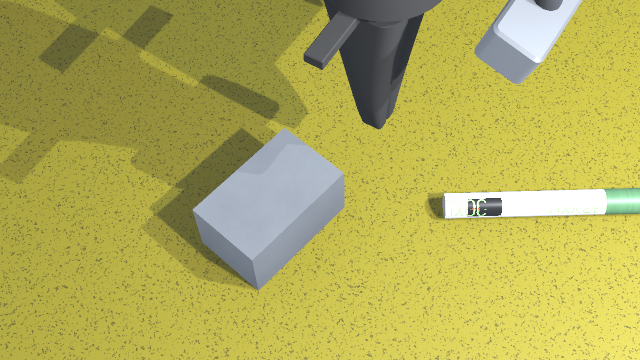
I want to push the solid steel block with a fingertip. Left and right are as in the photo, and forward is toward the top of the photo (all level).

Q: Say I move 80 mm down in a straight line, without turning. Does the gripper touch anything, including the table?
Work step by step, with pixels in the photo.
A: Path of the gripper's tip: (377, 117) to (374, 187)
Height above the table: 74 mm to -6 mm
After 75 mm, a finger hits the table at (380, 185).
Answer: Yes
